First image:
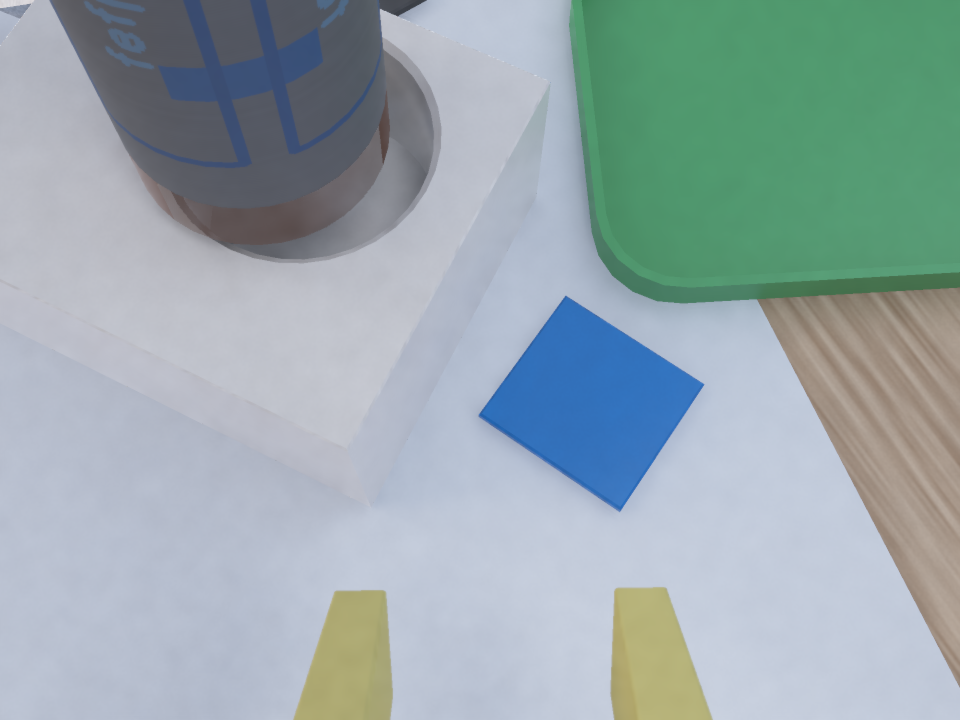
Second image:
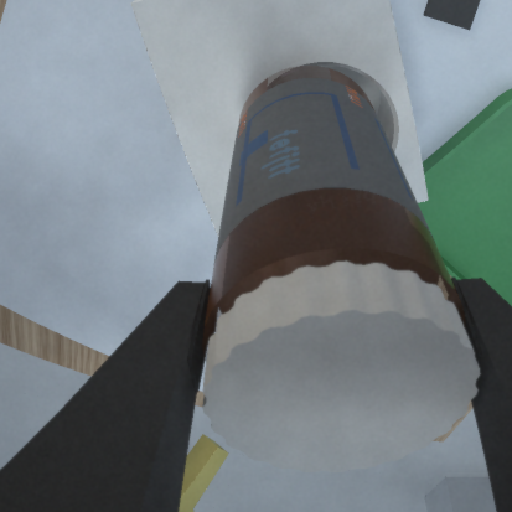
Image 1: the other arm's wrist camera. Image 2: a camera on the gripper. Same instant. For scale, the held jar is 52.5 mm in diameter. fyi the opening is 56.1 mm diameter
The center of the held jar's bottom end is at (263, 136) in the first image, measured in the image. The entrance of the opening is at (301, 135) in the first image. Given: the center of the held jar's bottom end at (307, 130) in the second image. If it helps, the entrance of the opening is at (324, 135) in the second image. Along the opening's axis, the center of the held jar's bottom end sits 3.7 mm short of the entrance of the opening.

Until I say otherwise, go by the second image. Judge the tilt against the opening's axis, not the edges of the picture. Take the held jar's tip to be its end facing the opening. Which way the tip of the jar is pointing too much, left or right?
It points too much to the left.
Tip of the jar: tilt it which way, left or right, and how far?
2° to the right
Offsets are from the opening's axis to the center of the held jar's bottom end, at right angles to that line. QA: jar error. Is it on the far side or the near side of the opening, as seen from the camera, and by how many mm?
Near side, 4.3 mm
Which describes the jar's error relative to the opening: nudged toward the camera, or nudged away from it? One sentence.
It's nudged toward the camera.
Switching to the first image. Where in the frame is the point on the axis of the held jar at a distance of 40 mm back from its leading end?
(227, 9)
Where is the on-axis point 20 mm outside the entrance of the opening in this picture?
(286, 81)
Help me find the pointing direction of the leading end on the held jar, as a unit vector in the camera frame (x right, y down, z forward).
[-0.03, 0.36, 0.93]
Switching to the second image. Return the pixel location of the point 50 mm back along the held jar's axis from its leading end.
(316, 197)
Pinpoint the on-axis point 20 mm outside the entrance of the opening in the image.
(326, 158)
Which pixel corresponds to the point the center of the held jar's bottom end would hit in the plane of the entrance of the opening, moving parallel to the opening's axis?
(307, 126)
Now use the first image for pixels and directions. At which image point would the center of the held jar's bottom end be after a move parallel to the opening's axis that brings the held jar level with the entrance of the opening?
(267, 145)
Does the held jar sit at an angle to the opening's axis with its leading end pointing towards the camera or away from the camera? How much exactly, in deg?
Towards, 1°
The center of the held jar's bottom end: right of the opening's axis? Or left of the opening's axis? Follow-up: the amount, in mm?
Left, 7.6 mm
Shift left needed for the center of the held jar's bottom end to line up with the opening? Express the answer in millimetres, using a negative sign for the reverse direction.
-7.6
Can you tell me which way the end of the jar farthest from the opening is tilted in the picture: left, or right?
Right
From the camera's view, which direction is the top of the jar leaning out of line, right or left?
Right
